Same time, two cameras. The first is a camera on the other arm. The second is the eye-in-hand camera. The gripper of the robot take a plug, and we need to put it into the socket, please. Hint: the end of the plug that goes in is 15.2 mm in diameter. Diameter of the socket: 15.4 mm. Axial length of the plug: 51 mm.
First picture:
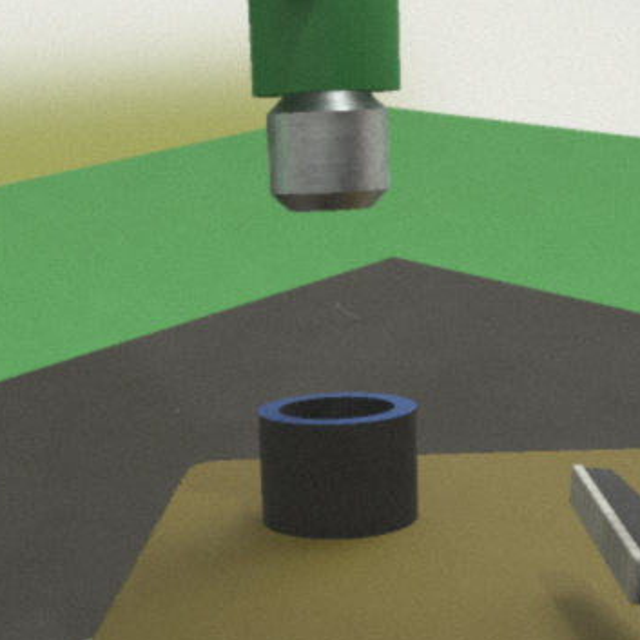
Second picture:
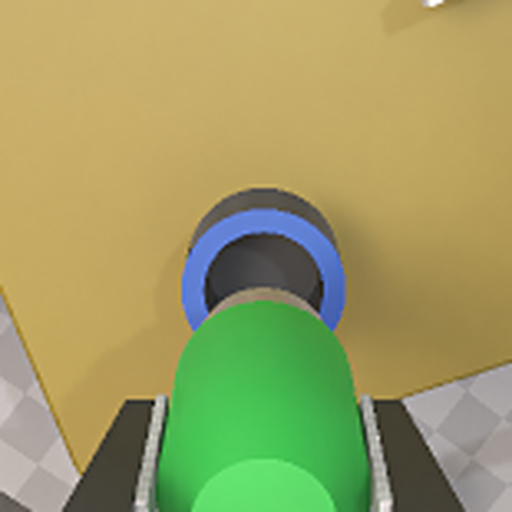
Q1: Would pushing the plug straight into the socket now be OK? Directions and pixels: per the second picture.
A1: Yes. It's lined up and straight, so slide it straight in.
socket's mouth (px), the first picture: [336, 407]
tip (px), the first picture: [330, 208]
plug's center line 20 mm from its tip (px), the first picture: [324, 42]
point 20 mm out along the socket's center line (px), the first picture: [331, 254]
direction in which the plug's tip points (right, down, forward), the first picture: [0.04, 0.96, 0.27]
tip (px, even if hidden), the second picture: [263, 348]
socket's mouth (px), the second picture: [263, 291]
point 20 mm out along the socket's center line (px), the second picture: [263, 334]
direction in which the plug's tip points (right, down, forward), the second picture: [0.00, -0.35, 0.94]
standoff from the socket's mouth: 0.0257 m
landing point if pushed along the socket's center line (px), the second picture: [263, 291]
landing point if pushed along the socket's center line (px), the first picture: [336, 407]
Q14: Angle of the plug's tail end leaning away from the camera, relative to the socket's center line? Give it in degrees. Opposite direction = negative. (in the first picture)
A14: 0
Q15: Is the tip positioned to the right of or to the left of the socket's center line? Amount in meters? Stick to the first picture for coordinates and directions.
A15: 0.0000 m
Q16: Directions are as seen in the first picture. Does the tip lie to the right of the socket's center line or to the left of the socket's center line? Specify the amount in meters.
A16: 0.0000 m
